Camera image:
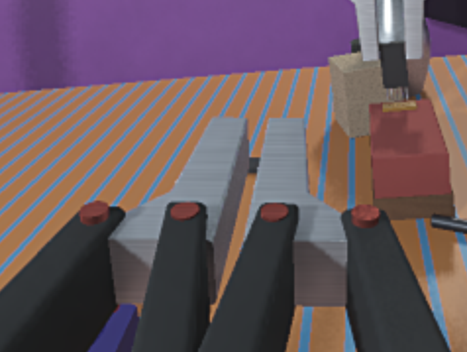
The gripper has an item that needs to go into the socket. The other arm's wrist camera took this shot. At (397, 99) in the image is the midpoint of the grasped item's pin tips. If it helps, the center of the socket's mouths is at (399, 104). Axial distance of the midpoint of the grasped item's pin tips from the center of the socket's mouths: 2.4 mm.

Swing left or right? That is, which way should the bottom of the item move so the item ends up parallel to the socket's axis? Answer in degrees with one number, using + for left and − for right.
2
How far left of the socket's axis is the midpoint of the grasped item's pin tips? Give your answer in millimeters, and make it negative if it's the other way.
0.5
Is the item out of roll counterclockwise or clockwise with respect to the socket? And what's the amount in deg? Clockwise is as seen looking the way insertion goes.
Hard to tell from this view: somewhere between 18° clockwise and 26° counterclockwise. I'd look again from closer, or from another side.
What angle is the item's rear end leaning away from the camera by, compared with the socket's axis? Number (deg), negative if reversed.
-3
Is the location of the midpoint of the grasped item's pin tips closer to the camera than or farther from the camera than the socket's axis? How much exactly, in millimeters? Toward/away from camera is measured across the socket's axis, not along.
Unclear from this view: probably between 7.0 mm closer and 6.0 mm farther. I'd look again from closer, or from another side.
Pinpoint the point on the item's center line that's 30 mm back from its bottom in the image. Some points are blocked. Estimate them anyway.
(392, 47)
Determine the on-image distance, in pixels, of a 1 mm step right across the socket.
1.9
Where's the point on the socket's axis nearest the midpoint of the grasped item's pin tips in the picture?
(398, 100)
